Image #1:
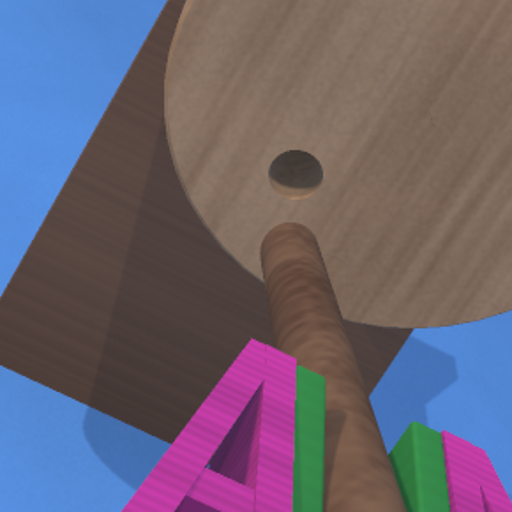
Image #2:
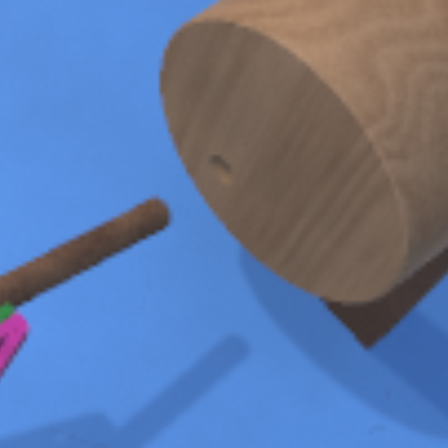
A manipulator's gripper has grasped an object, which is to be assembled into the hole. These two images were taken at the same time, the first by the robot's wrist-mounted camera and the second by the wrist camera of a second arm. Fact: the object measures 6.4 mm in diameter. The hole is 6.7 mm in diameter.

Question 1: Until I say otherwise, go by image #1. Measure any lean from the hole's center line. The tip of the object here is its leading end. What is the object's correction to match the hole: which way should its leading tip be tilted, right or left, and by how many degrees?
Right, 6 degrees

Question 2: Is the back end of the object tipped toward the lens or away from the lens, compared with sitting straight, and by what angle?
Toward the lens, 16°
